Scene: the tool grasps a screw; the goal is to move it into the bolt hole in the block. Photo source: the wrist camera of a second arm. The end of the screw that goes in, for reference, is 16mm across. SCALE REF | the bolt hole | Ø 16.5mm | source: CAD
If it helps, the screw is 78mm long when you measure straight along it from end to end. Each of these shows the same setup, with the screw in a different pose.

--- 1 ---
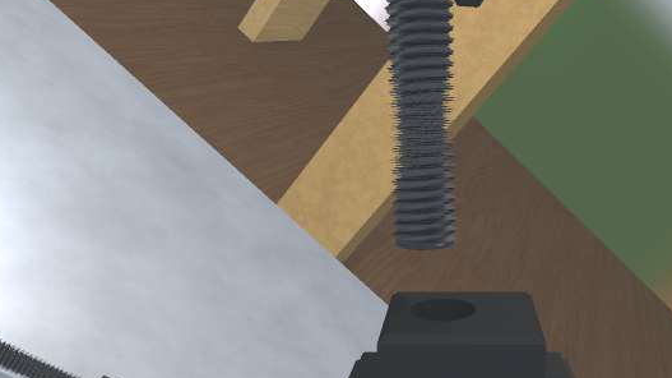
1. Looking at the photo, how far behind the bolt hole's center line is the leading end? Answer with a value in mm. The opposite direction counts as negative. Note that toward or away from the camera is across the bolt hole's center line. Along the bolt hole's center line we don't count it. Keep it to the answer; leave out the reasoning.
5.4
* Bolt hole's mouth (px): (443, 309)
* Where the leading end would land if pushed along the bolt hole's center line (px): (425, 302)
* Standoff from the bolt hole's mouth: 15.1 mm

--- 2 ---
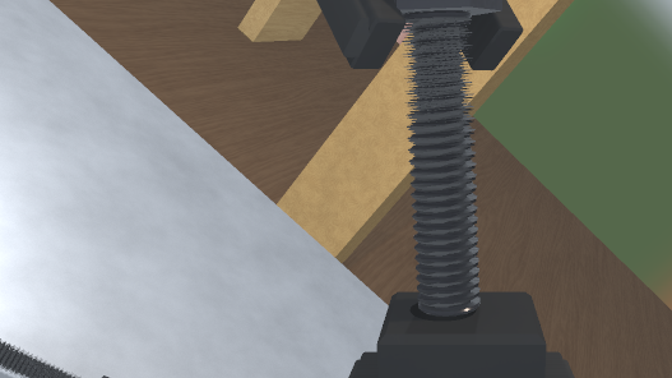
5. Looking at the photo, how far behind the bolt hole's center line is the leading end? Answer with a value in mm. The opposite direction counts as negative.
1.2
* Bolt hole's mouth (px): (443, 309)
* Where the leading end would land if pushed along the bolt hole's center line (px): (449, 307)
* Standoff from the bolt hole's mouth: 0.4 mm

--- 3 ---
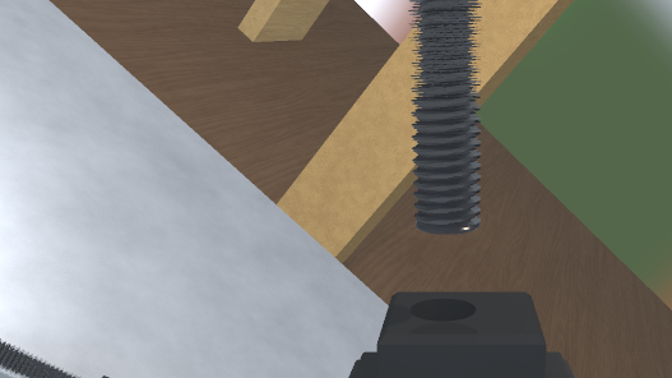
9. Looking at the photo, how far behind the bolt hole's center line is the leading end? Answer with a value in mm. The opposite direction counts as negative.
-1.4
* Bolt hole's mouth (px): (443, 309)
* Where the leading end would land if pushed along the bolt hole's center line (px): (448, 311)
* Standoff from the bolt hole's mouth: 21.3 mm

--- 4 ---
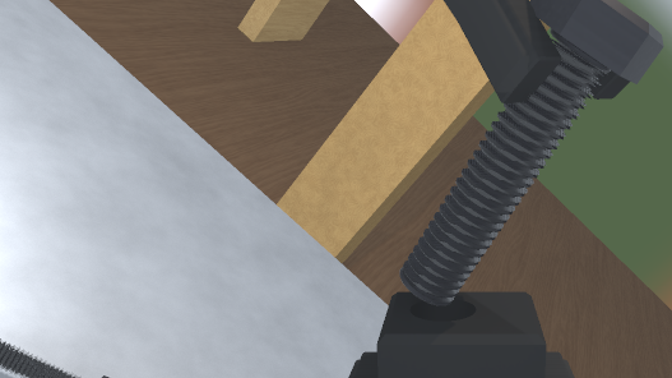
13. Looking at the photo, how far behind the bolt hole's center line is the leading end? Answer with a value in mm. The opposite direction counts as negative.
5.7
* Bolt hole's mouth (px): (443, 309)
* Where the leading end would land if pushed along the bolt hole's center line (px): (425, 302)
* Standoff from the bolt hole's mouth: 4.1 mm
